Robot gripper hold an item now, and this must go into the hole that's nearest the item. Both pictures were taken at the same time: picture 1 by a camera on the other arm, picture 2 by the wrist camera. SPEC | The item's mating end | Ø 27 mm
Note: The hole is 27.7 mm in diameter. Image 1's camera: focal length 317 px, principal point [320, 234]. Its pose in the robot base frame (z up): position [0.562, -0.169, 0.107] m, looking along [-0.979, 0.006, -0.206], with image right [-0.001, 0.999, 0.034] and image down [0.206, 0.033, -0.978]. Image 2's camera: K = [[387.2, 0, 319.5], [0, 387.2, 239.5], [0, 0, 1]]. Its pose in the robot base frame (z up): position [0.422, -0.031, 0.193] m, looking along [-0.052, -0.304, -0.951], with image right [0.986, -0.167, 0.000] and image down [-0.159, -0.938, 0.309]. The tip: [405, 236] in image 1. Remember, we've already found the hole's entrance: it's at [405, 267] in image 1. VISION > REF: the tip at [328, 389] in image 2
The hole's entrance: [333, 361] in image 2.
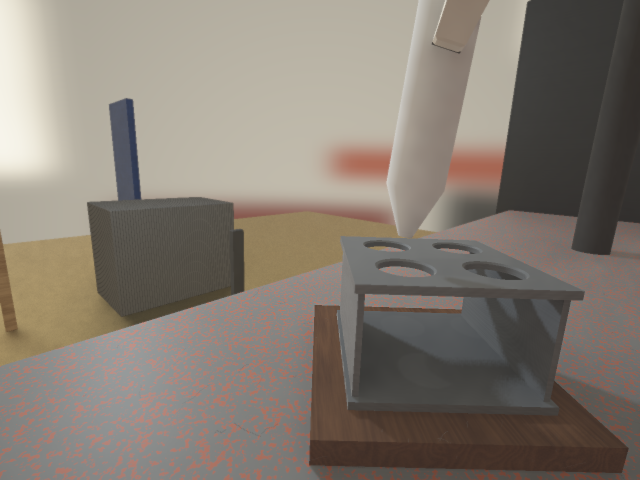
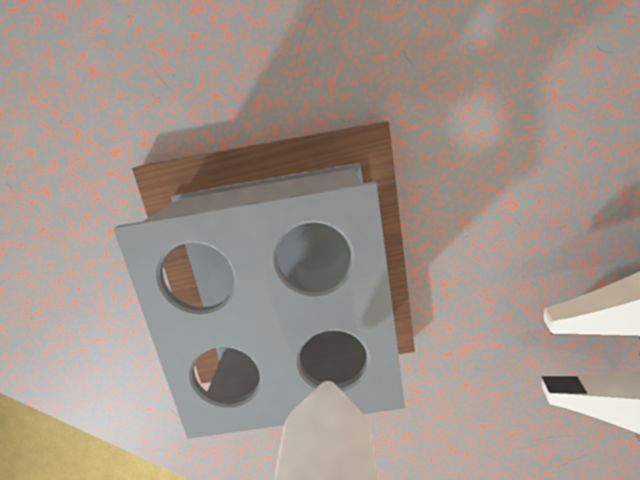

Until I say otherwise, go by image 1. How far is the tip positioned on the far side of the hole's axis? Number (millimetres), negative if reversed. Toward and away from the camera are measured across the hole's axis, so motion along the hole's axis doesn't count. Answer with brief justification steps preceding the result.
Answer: Image 1: tip at [405, 236], hole at [405, 267]
Image 2: tip at [328, 389], hole at [333, 361]
Let g be the gap along the axis, d the offset away from image 1's camera, and s the offset to the right in image 1
s ≈ -1.3 mm
In image 1 it looks 15.1 mm out along the axis: 0.96 g + 0.29 d = 15.1
In image 2 it looks -2.5 mm across the axis (right is positive): -0.99 d + 0.16 s = -2.5
Solving: g = 15.0 mm, d = 2.3 mm
So: 2.3
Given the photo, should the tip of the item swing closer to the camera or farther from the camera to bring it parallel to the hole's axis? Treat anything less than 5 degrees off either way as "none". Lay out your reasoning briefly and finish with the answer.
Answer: If it were straight, the item would be seen about 79° from end-on
It's seen about 81° from end-on
Its back end leans 81 - 79 = 2° farther from the camera, so its tip points closer to the camera
So: none
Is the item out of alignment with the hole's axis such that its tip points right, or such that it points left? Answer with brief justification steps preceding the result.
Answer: Tip at [405, 236]
50 mm back along its center line: [425, 131]
If it were straight, that would be at [414, 130]
The difference has a component of 10.9 px right
At about 2.25 px/mm, that's 10.9 / 2.25 = 4.8 mm
Its back end leans asin(4.8 / 50) = 6° that way, so its tip points left
So: left
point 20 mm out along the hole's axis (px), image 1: [408, 227]
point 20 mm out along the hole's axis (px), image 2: [335, 396]
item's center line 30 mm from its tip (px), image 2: [326, 450]
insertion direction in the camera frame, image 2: [0.00, -0.31, 0.95]
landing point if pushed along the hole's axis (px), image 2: [327, 364]
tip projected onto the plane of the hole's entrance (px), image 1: [402, 265]
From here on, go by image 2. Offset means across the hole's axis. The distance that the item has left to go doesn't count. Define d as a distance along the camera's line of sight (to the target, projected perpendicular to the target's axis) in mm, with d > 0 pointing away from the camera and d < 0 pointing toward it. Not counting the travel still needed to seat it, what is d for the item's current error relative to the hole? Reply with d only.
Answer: 1.0
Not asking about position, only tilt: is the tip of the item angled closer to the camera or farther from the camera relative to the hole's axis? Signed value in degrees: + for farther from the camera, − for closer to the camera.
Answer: 6
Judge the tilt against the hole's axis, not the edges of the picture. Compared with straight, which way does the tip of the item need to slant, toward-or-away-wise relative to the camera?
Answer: Toward the camera
